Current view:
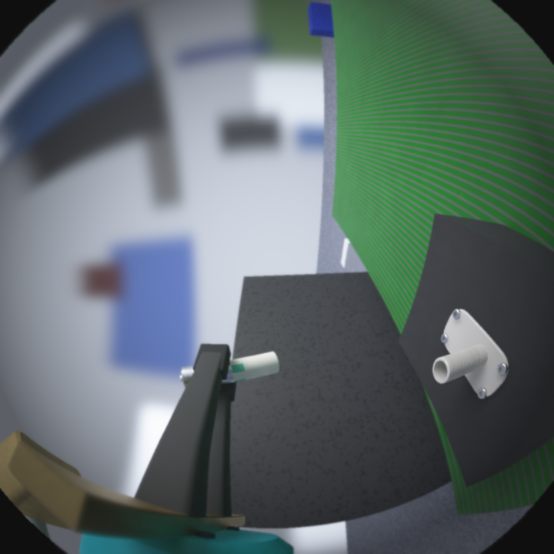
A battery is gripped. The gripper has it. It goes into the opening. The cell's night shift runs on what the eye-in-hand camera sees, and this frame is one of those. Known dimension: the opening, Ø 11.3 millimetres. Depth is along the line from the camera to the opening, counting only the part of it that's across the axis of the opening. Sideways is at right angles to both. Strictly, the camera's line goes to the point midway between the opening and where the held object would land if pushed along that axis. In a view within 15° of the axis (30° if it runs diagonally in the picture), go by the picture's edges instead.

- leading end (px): [275, 361]
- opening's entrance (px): [440, 370]
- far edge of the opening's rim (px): [434, 372]
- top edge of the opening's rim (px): [438, 360]
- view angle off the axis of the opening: 49.5°
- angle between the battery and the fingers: 69.2°
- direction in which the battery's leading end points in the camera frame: [0.93, -0.09, 0.36]
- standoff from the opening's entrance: 0.0838 m
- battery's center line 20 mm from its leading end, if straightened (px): [234, 362]
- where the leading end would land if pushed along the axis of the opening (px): [423, 343]

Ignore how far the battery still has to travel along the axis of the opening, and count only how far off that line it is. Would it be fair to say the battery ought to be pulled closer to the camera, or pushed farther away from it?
pulled

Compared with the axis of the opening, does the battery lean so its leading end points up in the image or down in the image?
up

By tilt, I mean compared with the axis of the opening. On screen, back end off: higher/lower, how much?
Lower, 13.0°

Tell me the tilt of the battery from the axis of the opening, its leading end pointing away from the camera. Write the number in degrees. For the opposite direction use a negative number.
17.8

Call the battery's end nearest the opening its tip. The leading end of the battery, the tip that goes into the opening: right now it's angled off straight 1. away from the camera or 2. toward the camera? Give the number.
1
